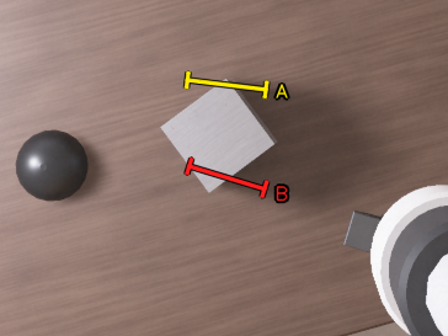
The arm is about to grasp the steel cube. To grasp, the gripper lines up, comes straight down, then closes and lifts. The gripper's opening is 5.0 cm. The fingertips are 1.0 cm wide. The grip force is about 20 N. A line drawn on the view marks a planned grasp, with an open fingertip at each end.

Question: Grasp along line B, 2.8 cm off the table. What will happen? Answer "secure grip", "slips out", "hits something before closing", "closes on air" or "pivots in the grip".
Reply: hits something before closing
